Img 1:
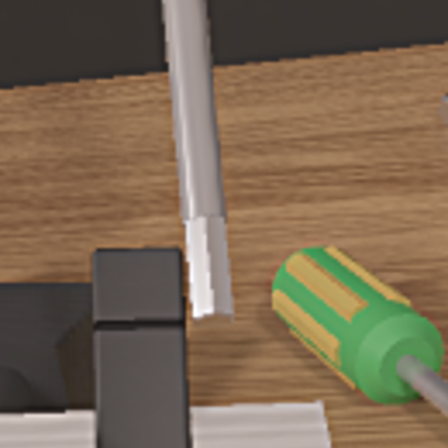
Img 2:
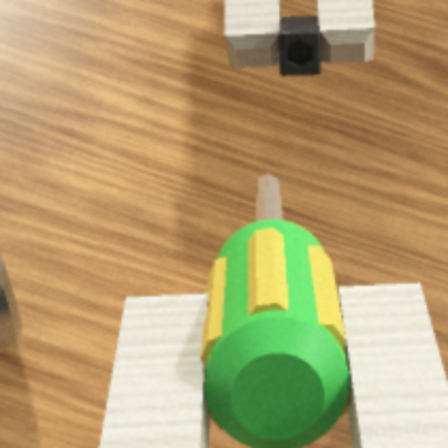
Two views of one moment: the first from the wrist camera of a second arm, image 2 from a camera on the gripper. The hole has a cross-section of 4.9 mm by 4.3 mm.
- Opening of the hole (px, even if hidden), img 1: (138, 262)
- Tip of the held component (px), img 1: (214, 321)
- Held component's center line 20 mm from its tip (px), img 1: (196, 129)
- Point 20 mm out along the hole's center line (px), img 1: (131, 46)
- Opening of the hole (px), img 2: (299, 53)
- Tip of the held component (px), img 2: (268, 184)
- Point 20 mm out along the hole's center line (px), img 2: (298, 71)
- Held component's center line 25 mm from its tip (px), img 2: (269, 225)
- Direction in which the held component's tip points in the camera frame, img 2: [-0.03, -0.19, 0.98]
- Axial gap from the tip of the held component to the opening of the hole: 2.1 mm
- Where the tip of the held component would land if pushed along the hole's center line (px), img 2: (268, 181)
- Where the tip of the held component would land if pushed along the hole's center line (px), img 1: (215, 342)
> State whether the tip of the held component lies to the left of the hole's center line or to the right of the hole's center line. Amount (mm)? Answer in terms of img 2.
5.7 mm left
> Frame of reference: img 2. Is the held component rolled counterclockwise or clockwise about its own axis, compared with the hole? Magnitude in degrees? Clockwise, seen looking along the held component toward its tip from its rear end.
3 degrees clockwise
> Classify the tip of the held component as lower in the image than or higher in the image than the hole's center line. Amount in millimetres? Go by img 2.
23.9 mm lower
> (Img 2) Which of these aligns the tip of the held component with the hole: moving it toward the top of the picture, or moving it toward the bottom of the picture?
Up
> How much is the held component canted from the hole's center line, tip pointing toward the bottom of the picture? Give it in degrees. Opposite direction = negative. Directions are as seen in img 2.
-1
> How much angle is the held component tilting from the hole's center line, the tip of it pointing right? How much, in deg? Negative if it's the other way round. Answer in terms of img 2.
-3
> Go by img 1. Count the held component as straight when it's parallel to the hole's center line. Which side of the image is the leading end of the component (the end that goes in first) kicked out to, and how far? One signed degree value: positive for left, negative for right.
-3°
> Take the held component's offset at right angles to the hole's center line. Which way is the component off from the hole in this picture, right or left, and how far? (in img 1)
Right, 6.5 mm
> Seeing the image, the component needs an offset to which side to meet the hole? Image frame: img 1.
The left
